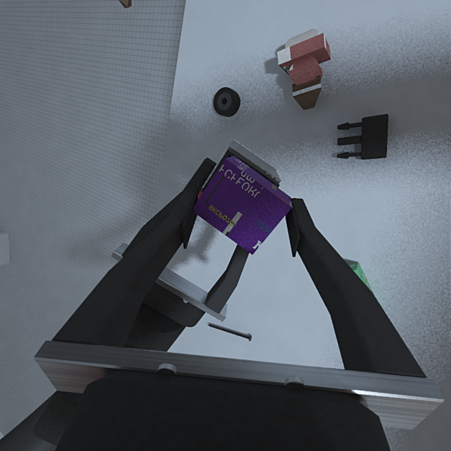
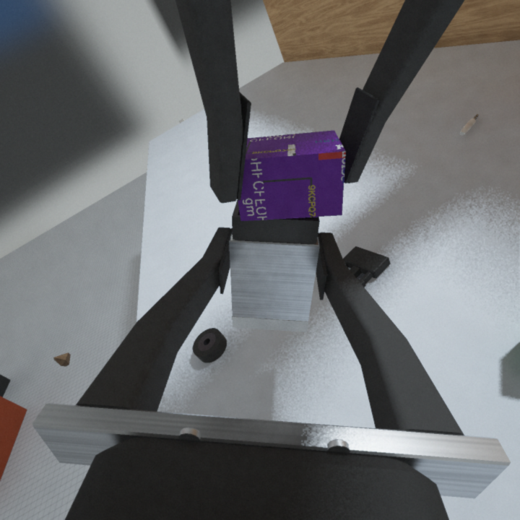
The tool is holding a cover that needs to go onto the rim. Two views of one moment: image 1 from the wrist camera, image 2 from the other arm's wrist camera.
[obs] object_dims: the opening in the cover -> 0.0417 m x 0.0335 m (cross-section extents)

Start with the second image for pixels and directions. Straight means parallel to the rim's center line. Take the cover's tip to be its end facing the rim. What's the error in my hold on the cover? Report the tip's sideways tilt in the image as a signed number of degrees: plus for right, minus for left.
7°

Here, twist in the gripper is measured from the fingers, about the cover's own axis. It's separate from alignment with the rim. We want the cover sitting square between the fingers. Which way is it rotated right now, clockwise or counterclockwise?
Right now it's rotated clockwise, by 31°.

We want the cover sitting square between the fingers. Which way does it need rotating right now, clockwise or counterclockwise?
It needs rotating counterclockwise, by 31°.

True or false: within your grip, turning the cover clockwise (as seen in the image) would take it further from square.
True

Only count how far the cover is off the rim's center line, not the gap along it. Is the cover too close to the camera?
Yes.

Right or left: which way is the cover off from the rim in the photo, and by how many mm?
Right, 6.9 mm

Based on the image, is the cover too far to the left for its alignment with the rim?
No

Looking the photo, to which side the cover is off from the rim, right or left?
Right
